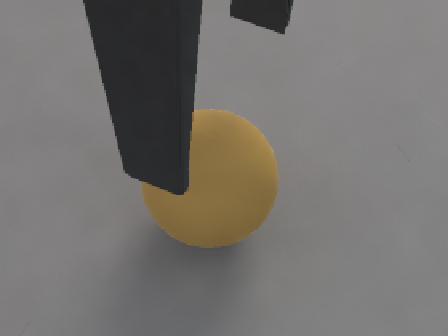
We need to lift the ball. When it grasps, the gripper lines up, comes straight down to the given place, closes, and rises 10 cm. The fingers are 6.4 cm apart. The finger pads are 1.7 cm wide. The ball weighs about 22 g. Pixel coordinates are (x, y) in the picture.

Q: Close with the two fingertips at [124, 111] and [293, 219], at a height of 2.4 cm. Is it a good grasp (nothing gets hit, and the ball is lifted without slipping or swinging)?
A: Yes
